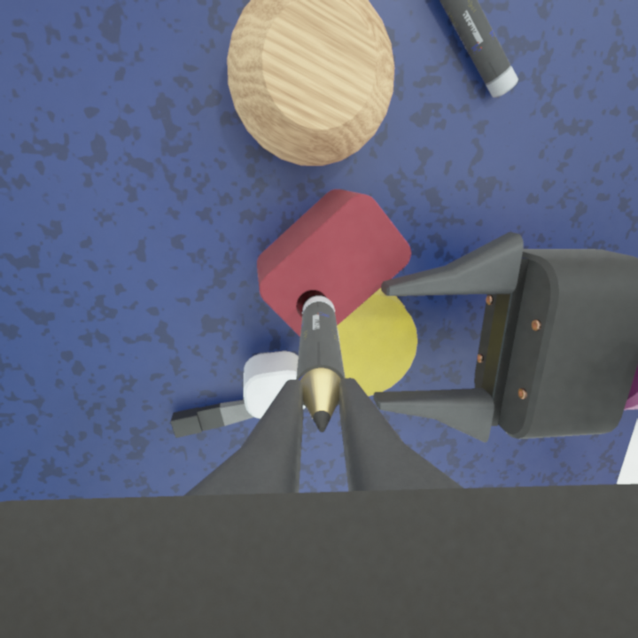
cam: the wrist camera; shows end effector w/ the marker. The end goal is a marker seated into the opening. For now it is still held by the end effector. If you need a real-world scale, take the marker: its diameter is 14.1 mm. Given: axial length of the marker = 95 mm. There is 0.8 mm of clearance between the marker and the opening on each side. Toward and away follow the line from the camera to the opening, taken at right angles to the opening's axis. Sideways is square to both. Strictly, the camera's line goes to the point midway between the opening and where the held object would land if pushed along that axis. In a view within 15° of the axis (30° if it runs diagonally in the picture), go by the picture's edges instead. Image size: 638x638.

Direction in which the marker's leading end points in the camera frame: [-0.01, -0.30, 0.95]
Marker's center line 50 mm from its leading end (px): (319, 353)
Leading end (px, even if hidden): (318, 310)
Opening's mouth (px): (312, 305)
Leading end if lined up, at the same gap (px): (316, 314)
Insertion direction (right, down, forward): [-0.16, -0.34, 0.93]
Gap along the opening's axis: 1.4 cm

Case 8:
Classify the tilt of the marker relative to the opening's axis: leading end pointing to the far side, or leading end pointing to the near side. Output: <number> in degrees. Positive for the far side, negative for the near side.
6

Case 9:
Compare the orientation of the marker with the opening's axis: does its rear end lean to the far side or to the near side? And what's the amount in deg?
Near side, 6°
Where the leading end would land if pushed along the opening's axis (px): (314, 301)
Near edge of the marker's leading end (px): (313, 299)

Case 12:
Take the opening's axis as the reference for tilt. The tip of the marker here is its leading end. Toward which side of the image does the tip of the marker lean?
Right

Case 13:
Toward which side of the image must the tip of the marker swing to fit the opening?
Left
